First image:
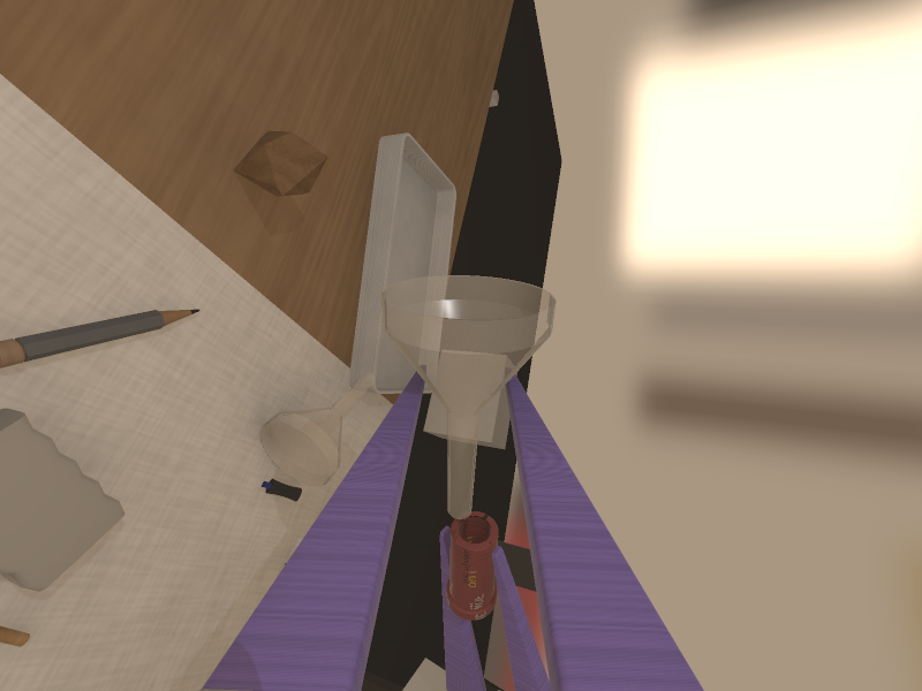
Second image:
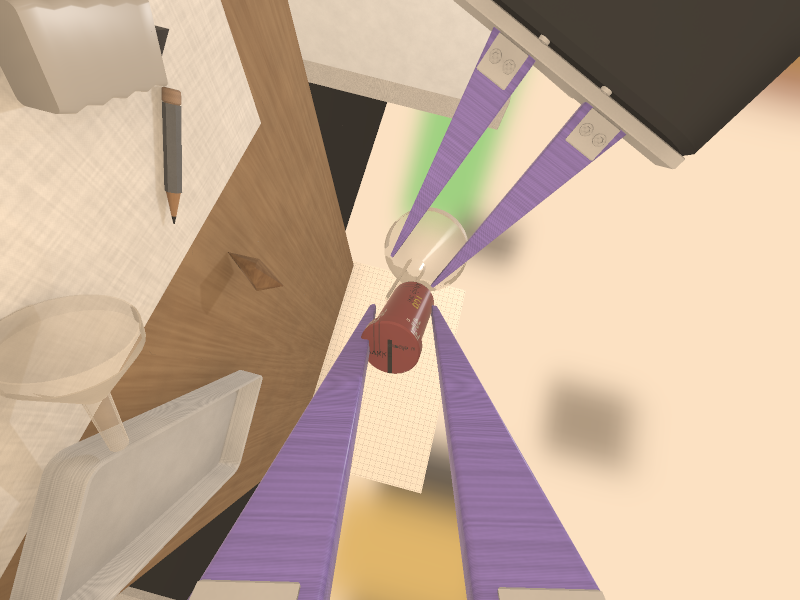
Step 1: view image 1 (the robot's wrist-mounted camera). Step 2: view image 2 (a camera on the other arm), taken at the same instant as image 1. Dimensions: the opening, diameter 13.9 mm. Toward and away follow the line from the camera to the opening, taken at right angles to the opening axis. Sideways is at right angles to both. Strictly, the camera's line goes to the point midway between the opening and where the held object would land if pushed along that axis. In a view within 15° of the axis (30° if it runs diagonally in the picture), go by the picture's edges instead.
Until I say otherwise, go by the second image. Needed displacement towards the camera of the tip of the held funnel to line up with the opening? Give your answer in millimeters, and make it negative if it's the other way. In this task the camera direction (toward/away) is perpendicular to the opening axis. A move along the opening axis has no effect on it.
5.8
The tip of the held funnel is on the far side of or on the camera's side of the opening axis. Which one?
Far side
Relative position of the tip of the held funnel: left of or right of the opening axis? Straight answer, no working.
Left
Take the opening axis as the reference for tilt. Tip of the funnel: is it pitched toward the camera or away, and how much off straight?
Toward, 3°
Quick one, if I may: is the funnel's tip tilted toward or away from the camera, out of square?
Toward
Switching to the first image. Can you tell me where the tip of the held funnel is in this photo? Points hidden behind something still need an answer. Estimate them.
(459, 510)
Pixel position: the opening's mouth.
(474, 529)
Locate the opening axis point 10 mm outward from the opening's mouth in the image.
(475, 510)
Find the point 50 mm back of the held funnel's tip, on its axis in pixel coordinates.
(463, 406)
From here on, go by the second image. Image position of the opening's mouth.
(413, 300)
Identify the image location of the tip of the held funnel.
(395, 300)
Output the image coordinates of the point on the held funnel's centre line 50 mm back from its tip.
(415, 267)
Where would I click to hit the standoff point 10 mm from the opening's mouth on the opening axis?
(417, 291)
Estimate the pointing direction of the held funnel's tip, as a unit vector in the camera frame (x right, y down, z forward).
[-0.23, 0.38, -0.90]
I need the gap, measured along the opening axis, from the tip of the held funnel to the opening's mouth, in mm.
2.9 mm
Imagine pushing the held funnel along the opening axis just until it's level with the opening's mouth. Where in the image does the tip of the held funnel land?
(394, 302)
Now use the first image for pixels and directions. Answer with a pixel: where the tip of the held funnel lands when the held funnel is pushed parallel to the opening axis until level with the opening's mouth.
(459, 515)
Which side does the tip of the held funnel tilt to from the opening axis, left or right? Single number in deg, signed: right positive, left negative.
-1
